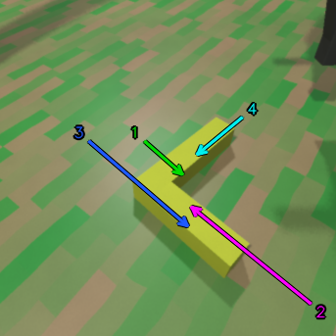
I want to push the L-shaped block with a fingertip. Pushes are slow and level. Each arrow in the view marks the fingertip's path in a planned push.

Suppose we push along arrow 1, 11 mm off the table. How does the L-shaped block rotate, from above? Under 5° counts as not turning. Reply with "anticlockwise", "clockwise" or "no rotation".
no rotation
